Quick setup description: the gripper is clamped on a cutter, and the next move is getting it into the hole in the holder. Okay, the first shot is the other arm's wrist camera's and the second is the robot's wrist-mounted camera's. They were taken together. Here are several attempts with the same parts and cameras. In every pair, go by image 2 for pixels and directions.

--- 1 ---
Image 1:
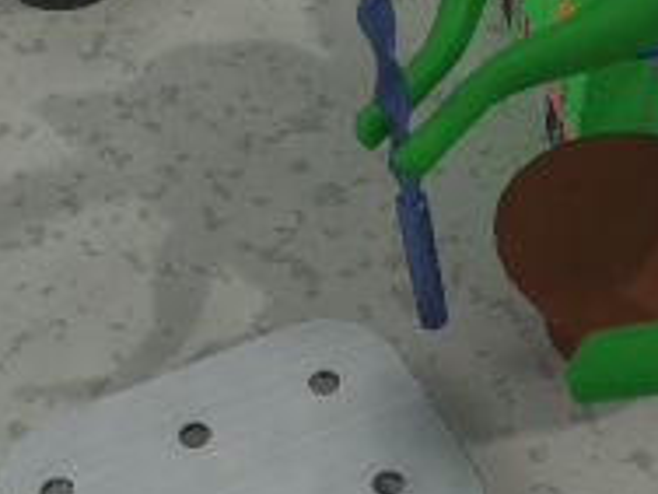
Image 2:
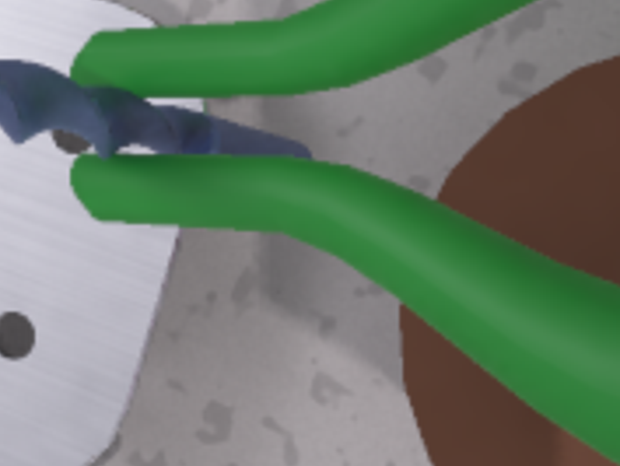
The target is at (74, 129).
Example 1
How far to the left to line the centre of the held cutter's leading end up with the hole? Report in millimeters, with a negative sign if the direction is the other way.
+25.6
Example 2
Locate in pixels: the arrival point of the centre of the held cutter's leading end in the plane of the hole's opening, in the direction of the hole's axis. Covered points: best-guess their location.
(290, 165)

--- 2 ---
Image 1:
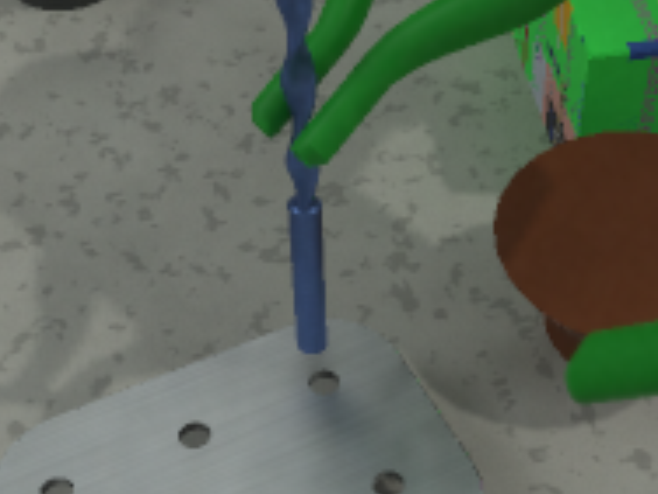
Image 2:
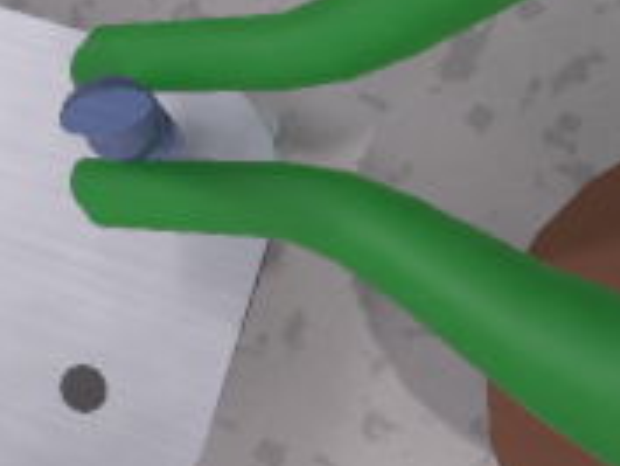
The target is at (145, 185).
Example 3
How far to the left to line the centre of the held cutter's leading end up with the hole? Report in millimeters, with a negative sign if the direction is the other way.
+2.3
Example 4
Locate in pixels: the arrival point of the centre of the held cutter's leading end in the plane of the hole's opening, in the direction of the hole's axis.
(164, 140)

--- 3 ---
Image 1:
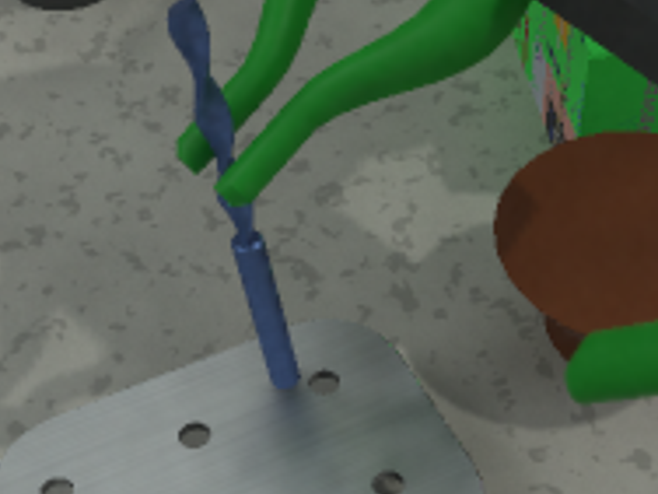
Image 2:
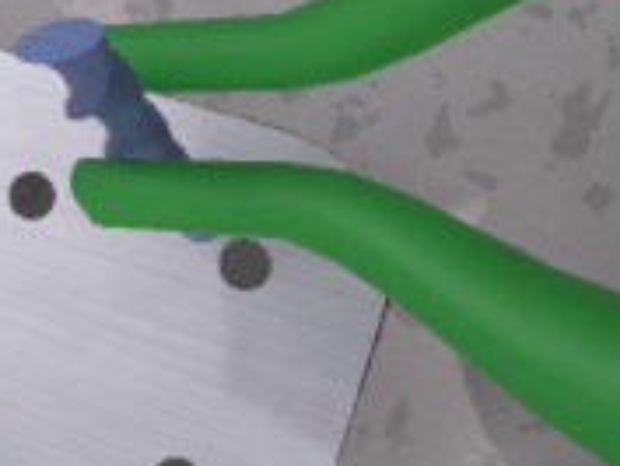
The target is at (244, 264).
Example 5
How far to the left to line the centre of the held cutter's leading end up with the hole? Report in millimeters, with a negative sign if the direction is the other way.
-4.9
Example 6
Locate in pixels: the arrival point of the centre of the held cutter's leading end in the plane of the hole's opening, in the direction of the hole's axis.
(200, 219)

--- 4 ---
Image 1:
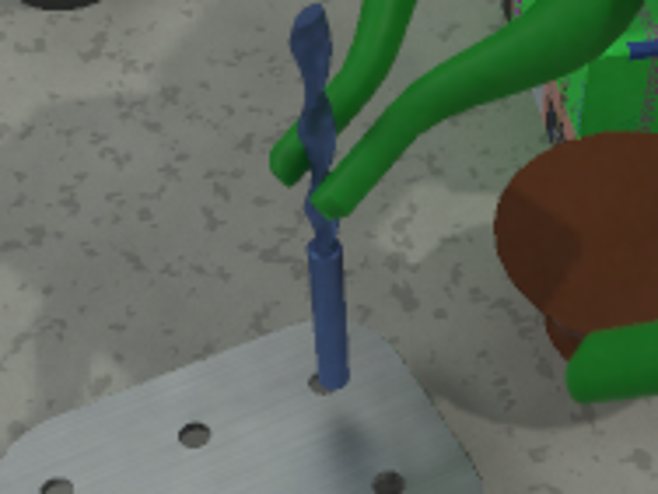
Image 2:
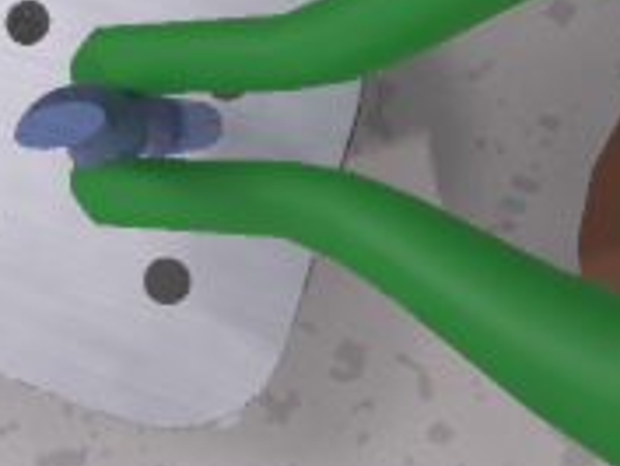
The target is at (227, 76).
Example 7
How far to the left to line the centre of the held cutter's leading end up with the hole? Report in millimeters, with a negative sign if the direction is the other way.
-2.5
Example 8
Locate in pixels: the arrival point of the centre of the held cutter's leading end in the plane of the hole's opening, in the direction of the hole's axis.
(207, 127)

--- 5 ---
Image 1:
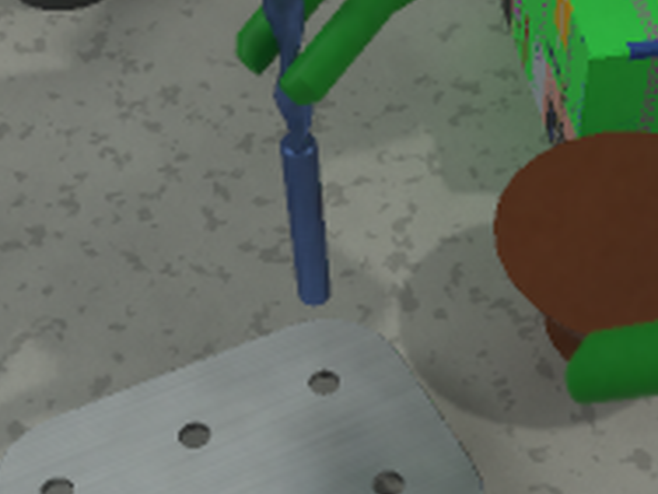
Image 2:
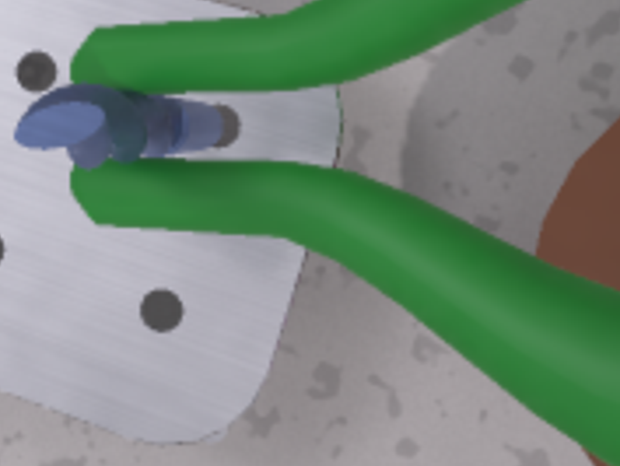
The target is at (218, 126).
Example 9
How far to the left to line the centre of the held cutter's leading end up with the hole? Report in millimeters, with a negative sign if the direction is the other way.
0.0
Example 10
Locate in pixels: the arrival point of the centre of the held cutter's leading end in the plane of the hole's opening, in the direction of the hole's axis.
(218, 126)

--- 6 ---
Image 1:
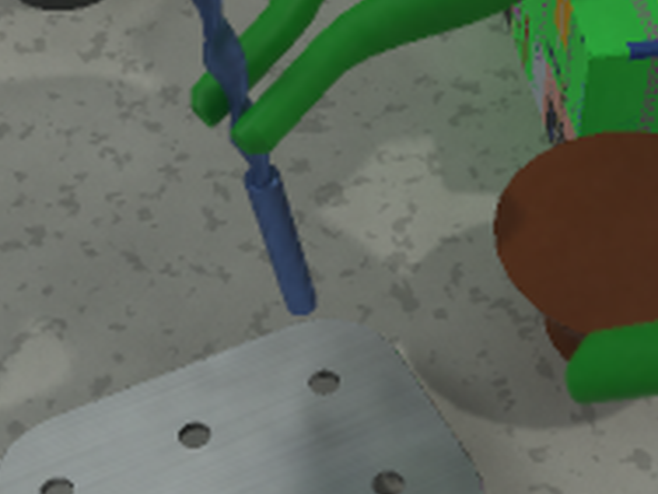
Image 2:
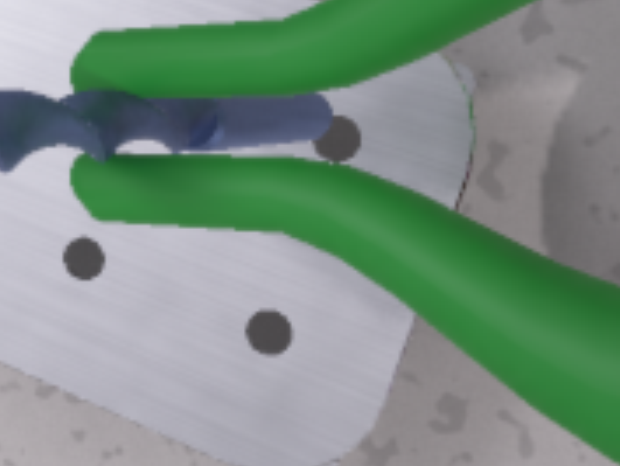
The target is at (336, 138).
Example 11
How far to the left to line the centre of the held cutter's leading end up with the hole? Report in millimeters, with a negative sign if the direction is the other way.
-0.6
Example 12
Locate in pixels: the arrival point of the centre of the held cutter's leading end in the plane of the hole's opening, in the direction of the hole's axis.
(331, 115)
